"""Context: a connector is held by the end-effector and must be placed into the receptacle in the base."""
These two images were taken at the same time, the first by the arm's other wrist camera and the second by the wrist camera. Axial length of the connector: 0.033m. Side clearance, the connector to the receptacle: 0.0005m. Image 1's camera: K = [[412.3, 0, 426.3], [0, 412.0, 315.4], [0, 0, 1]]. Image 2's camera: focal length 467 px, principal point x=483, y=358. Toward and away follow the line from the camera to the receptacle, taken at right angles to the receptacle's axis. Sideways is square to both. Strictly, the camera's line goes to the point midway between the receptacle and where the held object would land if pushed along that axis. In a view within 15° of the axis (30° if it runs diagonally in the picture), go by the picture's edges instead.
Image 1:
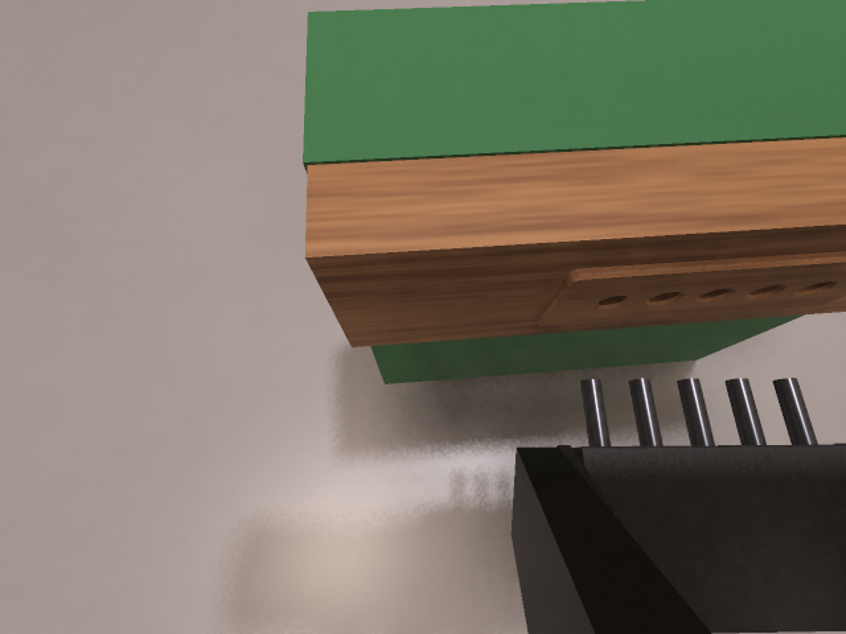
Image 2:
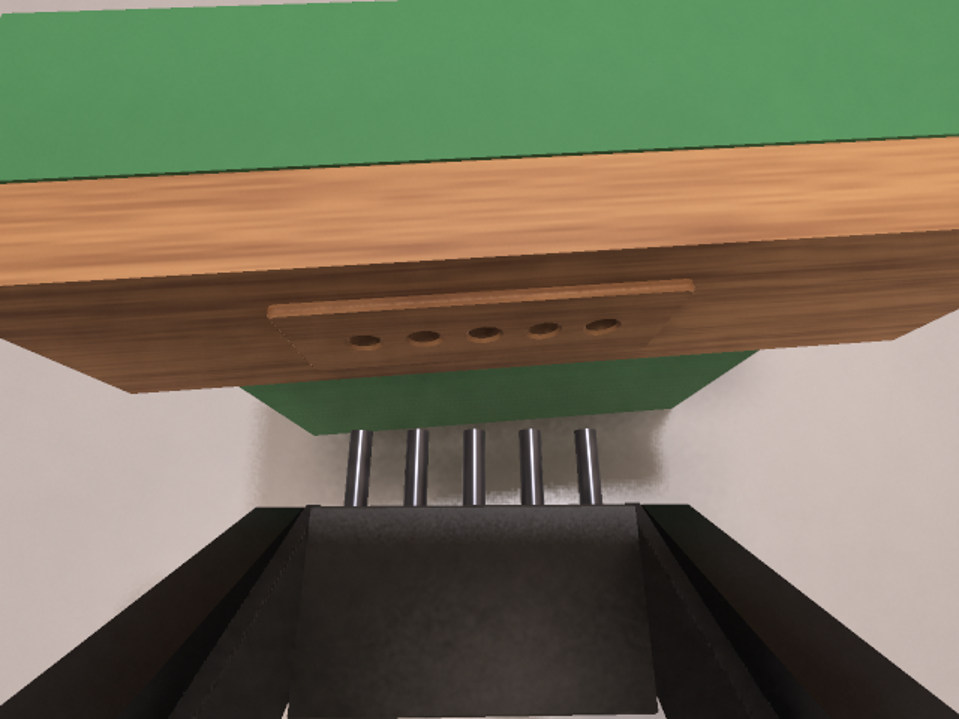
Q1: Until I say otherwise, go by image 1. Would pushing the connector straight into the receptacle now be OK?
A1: No. Tilt the connector's rear end 4° to the right, pivoting on its leading end. Move the connector 7.1 mm to the right and 5.8 mm toward the viewer. Then guide it straight in.
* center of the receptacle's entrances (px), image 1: x=715, y=295
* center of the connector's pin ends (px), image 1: x=688, y=380
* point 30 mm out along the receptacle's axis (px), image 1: x=794, y=512
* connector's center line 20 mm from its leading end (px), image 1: x=719, y=516
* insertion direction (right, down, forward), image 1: [-0.08, -0.93, 0.36]
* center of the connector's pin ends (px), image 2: x=474, y=431
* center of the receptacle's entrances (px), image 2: x=484, y=335
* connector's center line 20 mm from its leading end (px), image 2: x=474, y=585
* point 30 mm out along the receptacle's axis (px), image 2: x=506, y=581
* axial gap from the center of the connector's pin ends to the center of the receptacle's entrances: 11.0 mm
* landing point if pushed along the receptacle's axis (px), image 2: x=468, y=360
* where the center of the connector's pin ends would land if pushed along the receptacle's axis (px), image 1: x=668, y=317
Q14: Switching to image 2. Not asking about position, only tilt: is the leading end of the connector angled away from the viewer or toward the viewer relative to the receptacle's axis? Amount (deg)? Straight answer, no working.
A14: 1° toward
